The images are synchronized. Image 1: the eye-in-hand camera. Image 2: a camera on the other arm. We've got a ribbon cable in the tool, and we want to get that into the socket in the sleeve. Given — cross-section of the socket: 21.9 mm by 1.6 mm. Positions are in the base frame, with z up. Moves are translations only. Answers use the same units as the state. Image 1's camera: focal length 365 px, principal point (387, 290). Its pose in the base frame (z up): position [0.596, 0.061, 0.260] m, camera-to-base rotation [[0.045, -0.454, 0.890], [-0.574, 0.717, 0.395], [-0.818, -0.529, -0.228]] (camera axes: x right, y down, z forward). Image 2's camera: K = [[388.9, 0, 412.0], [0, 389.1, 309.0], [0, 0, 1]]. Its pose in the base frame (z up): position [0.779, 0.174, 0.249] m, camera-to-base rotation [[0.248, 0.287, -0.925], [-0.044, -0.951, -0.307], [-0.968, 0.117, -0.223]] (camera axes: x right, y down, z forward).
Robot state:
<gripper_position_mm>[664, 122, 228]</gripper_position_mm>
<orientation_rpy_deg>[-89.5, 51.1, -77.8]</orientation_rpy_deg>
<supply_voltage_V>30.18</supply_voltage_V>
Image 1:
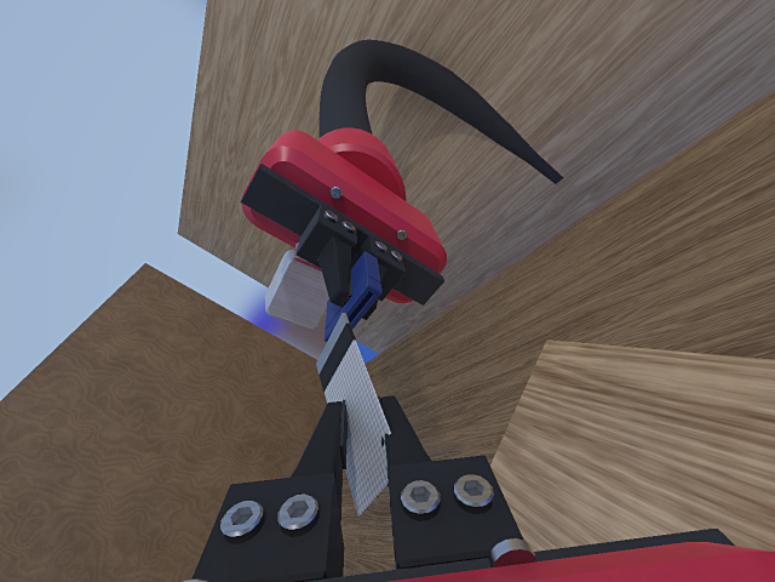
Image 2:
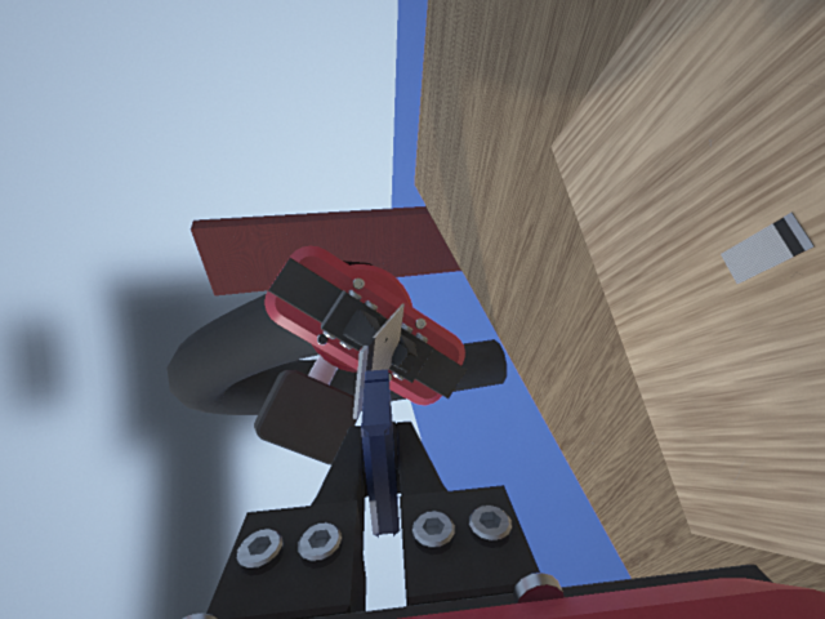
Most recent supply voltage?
30.18 V
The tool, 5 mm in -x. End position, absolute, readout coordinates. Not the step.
[659, 122, 228]
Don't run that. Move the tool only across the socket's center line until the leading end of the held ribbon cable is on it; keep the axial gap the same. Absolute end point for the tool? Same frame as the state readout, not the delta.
[665, 120, 222]
